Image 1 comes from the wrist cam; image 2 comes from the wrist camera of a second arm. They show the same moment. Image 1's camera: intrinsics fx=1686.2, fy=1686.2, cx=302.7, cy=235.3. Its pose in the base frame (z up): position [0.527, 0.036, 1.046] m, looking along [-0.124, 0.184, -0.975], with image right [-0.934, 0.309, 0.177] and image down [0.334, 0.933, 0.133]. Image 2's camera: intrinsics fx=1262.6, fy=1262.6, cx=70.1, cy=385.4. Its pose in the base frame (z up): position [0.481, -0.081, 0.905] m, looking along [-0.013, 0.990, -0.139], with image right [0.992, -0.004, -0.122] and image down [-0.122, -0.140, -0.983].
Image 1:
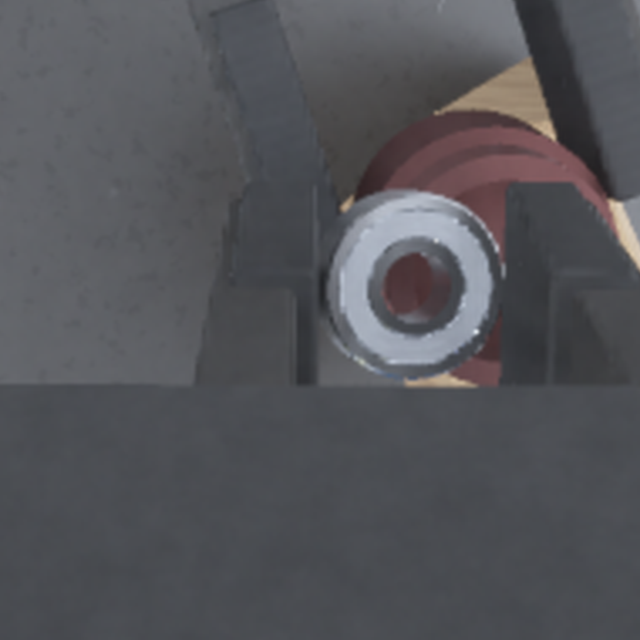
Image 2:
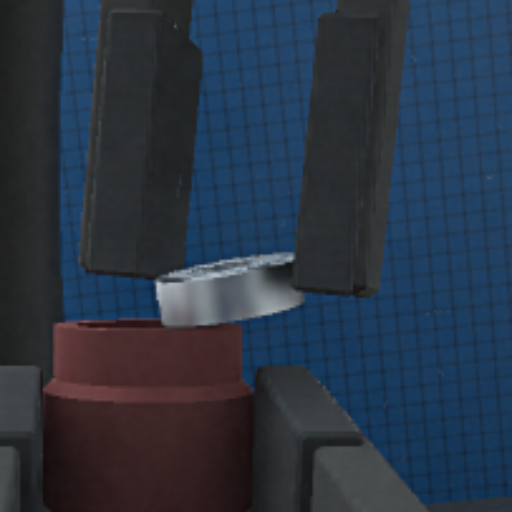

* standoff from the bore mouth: 1.8 mm
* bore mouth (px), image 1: (505, 272)
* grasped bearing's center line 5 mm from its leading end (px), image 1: (415, 286)
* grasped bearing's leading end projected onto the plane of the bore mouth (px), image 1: (397, 276)
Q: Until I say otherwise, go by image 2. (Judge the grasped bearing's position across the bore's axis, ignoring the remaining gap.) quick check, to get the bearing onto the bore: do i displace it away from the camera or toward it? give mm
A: away from the camera, 2.1 mm
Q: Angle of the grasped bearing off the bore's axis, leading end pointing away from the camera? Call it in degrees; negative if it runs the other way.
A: +4
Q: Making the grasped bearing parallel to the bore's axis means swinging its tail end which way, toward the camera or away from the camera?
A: away
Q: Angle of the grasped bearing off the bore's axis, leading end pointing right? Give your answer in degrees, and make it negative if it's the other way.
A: +10
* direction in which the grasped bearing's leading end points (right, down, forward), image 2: [0.18, 0.97, 0.16]
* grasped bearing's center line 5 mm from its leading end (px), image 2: (226, 271)
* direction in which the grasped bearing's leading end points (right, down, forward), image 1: [-0.22, -0.09, 0.97]
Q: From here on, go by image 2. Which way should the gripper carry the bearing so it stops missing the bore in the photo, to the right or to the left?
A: It should carry it to the left.
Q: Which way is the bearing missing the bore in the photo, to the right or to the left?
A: It's missing it to the right.
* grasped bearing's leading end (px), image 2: (233, 311)
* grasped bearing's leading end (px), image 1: (399, 280)
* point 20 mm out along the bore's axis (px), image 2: (149, 162)
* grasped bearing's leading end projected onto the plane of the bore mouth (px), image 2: (232, 326)
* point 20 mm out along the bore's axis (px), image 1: (549, 324)
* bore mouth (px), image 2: (148, 324)
